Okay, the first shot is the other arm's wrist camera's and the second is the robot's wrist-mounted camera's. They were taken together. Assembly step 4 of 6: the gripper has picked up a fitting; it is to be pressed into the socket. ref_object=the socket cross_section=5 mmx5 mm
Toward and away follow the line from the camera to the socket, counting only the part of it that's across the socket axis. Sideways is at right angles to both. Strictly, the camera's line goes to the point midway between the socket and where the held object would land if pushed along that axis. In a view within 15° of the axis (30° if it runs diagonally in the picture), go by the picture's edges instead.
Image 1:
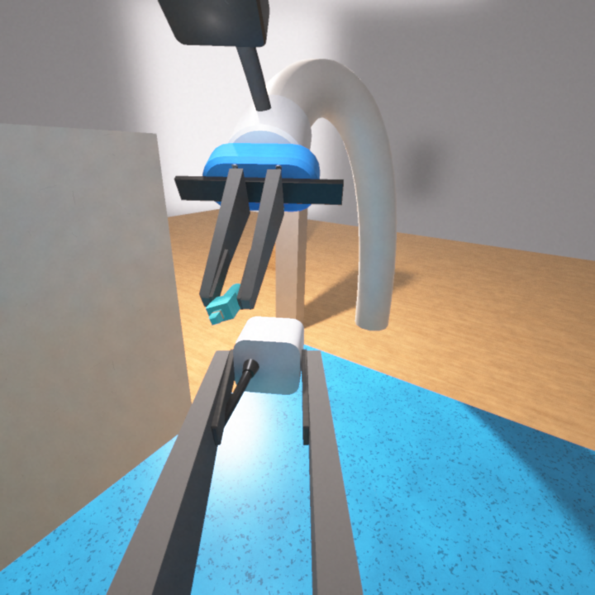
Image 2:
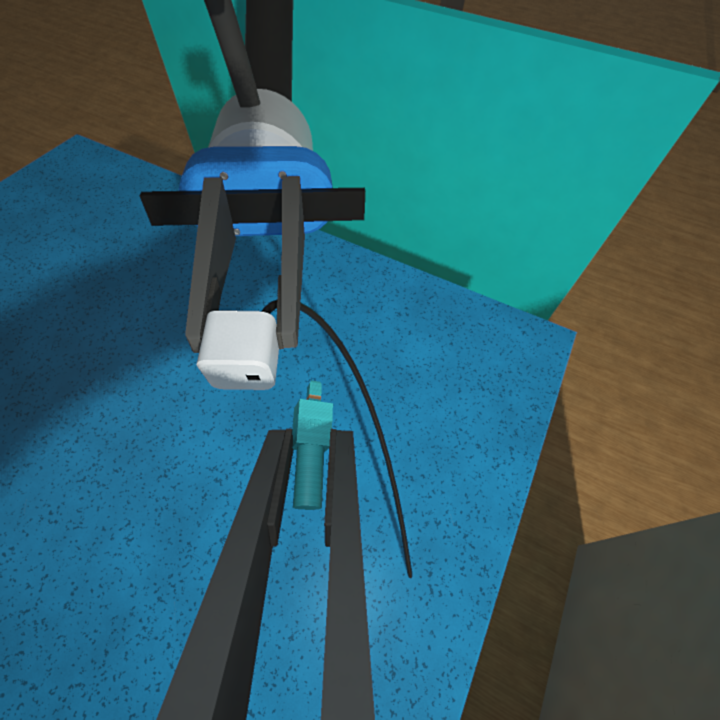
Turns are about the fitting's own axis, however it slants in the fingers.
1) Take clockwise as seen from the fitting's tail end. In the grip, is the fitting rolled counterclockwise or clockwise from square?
Clockwise
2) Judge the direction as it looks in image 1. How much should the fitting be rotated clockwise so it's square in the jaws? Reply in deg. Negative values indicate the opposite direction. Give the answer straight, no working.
18.9
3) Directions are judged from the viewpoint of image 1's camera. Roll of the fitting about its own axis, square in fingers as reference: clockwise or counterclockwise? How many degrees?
Counterclockwise, 18.9°
